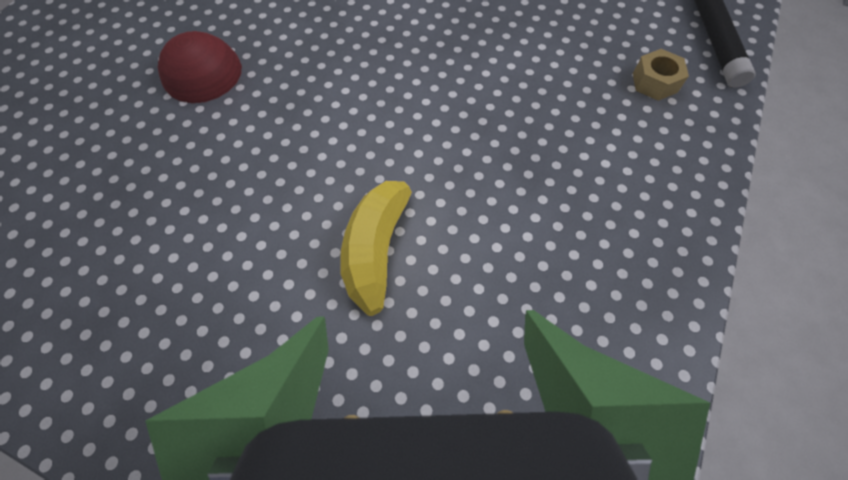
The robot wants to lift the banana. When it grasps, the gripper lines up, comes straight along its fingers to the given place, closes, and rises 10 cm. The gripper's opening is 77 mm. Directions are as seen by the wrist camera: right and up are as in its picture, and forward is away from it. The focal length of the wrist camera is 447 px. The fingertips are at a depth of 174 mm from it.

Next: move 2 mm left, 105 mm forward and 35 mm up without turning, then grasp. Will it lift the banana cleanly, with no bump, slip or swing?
No.
